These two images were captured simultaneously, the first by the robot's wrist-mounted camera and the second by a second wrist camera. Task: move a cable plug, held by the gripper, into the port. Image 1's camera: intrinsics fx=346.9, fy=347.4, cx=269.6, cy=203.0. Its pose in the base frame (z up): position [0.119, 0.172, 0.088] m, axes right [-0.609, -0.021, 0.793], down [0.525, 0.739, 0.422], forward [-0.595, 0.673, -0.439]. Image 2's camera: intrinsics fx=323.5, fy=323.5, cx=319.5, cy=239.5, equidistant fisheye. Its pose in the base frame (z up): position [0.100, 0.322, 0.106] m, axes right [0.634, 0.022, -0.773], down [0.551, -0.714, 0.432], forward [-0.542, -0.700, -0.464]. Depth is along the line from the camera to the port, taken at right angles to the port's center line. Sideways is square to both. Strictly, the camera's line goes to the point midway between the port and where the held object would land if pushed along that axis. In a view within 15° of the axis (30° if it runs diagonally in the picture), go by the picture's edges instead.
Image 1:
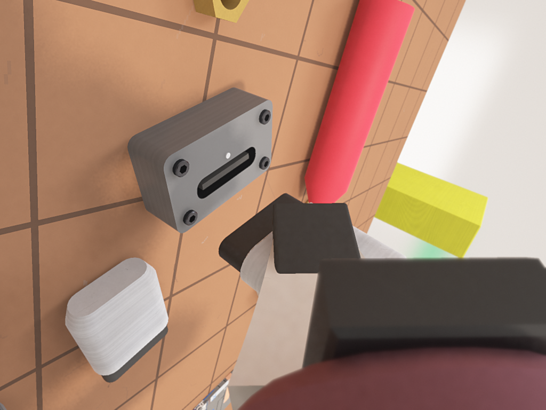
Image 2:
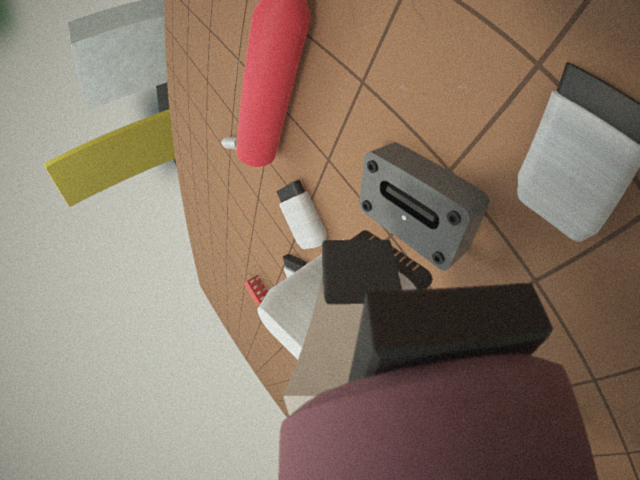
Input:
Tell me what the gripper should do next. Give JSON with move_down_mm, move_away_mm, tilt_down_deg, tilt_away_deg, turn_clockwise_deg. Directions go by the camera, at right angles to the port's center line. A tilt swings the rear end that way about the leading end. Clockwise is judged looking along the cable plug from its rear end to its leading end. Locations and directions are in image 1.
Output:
{"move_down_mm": -10.5, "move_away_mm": 10.5, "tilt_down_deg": -3, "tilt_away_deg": 3, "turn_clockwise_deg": 1}
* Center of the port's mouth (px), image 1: (228, 171)
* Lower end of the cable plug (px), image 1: (255, 223)
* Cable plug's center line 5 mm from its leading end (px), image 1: (268, 231)
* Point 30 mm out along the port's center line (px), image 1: (298, 207)
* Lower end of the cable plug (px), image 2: (395, 257)
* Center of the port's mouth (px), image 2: (407, 204)
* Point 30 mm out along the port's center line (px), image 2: (353, 236)
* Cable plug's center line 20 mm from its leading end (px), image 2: (354, 291)
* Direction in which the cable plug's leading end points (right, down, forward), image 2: [0.72, -0.47, 0.50]
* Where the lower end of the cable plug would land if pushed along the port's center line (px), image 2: (436, 226)
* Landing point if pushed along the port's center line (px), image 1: (197, 189)
